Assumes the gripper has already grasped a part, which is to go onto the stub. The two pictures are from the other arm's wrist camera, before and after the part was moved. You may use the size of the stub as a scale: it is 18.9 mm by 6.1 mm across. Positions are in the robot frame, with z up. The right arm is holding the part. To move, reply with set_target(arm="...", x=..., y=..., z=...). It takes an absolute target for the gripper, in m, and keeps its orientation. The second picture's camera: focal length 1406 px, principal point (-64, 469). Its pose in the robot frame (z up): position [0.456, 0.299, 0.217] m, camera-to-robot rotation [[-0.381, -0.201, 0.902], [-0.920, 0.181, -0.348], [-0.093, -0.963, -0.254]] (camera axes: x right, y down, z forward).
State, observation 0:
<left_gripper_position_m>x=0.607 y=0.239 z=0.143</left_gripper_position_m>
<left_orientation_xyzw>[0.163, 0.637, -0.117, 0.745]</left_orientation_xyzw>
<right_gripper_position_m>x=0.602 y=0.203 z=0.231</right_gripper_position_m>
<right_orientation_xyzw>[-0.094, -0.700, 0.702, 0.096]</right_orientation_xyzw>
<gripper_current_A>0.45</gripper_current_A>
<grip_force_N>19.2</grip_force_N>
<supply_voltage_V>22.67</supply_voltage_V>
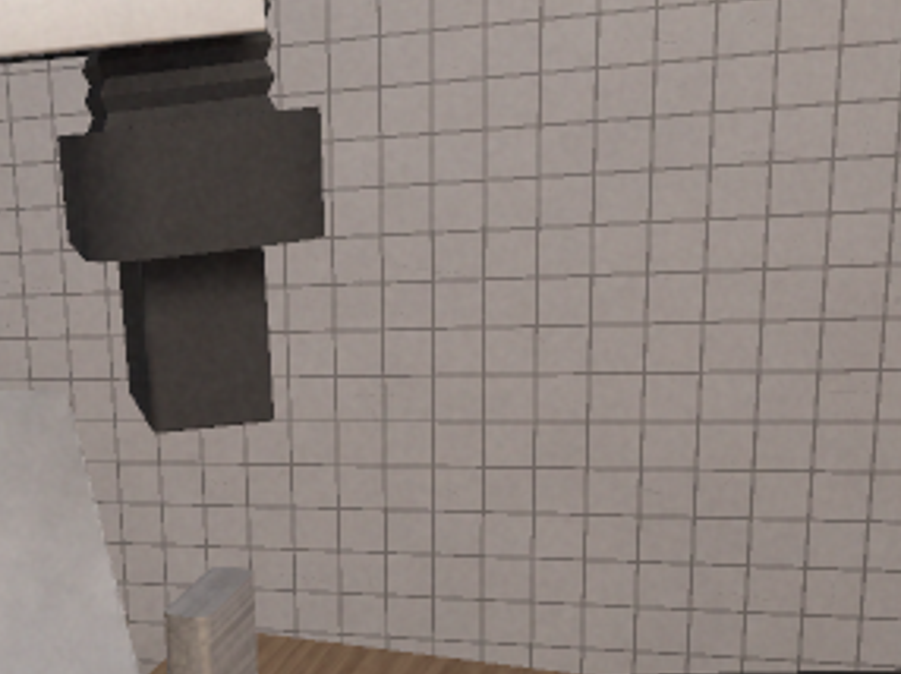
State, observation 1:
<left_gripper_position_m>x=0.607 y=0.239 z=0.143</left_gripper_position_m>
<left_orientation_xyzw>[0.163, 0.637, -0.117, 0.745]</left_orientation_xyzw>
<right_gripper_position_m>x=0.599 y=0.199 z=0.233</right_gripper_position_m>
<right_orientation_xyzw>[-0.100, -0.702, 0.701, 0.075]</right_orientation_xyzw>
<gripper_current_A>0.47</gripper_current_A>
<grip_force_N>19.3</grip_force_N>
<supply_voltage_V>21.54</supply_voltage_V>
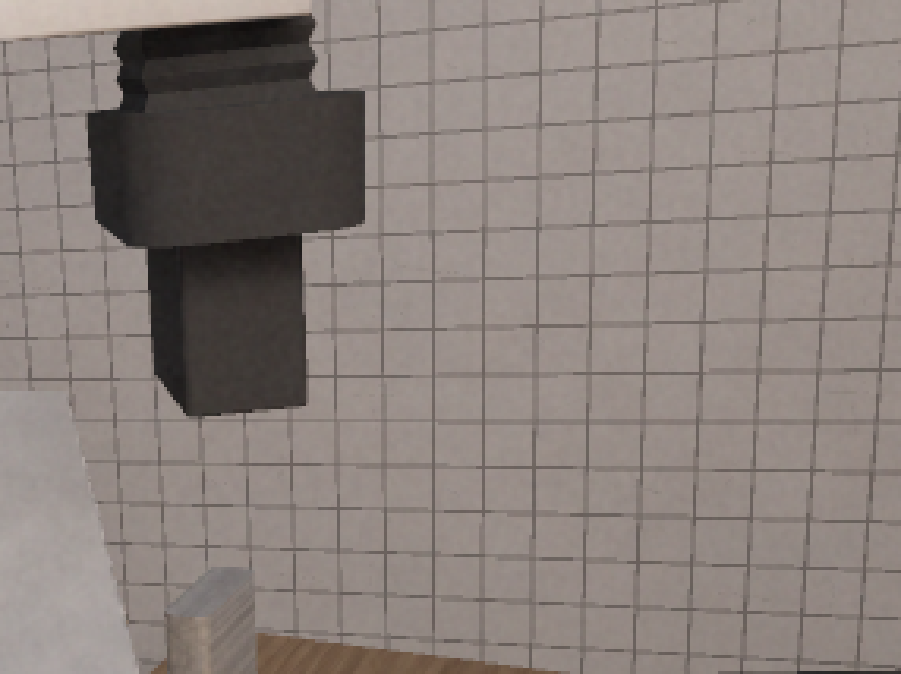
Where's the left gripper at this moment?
x=0.607 y=0.239 z=0.143
